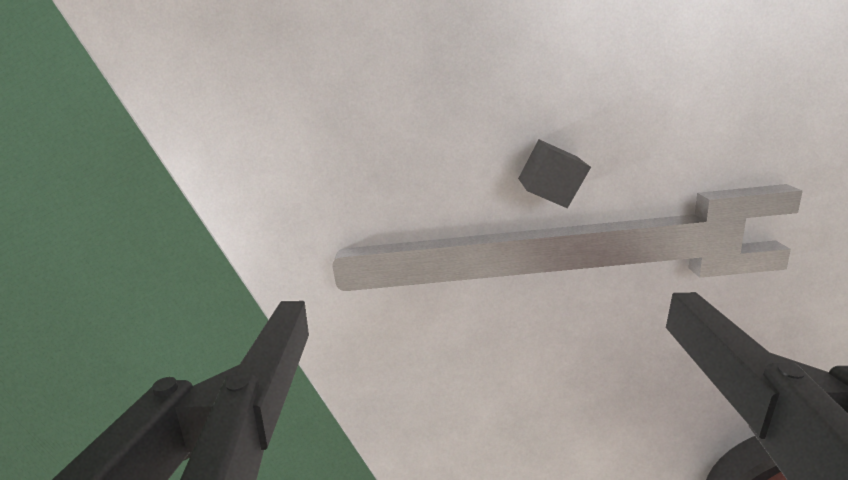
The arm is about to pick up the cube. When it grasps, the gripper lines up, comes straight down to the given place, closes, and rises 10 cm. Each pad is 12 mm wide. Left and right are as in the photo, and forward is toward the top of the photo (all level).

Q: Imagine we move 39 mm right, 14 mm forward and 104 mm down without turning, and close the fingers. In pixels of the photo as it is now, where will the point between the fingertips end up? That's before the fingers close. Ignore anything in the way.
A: (544, 172)

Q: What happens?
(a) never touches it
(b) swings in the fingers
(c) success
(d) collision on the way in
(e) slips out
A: c
